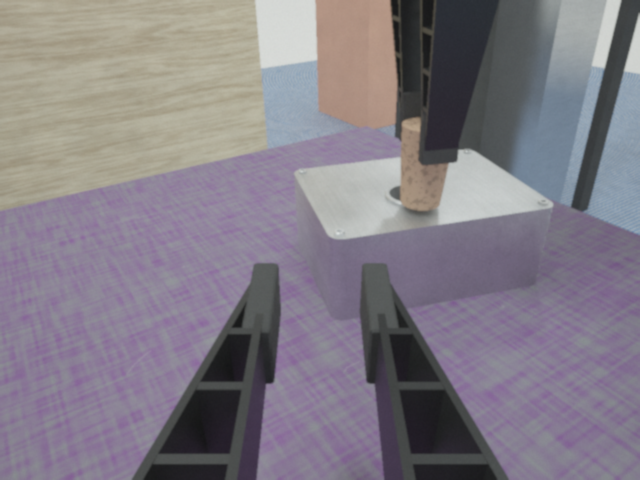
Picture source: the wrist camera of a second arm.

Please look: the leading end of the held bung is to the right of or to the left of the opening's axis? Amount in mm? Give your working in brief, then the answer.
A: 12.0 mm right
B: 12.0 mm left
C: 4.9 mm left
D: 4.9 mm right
Tip at [420, 202], opening at [411, 193]
Gap along the axis ≈ 1.6 mm
Pushed straight in, it lands at [419, 204]
Its miss has a component of 9.5 px to the right
Scale that way ≈ 1.92 px/mm
Offset = 9.5 / 1.92 = 4.9 mm
Final answer: D
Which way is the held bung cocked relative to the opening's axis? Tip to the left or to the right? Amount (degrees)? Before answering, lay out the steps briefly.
Tip at [420, 202]
10 mm back along its center line: [422, 184]
If it were straight, that would be at [421, 184]
The difference has a component of 0.5 px to the right
At about 2.01 px/mm, that's 0.5 / 2.01 = 0.2 mm
Its rear end leans asin(0.2 / 10) = 1° that way, so its tip points to the left
Final answer: left, 1°
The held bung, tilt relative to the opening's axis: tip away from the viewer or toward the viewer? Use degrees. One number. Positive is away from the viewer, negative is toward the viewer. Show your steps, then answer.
If it were straight, the held bung would be seen about 65° from end-on
It's seen about 65° from end-on
Its rear end leans 65 - 65 = 0°
Final answer: 0
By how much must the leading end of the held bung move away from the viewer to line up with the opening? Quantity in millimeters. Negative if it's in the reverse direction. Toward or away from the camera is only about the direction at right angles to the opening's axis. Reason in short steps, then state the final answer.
Tip at [420, 202], opening at [411, 193]
Gap along the axis ≈ 1.6 mm
Pushed straight in, it lands at [419, 204]
Its miss has a component of 11.0 px toward the viewer
Scale that way ≈ 0.8 px/mm
Offset = 11.0 / 0.8 = 13.8 mm
Final answer: 13.8
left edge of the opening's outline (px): [389, 192]
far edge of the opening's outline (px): [412, 184]
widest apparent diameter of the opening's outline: 44 px
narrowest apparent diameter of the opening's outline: 18 px
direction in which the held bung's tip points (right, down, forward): [0.00, 0.87, 0.50]
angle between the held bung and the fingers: 2°
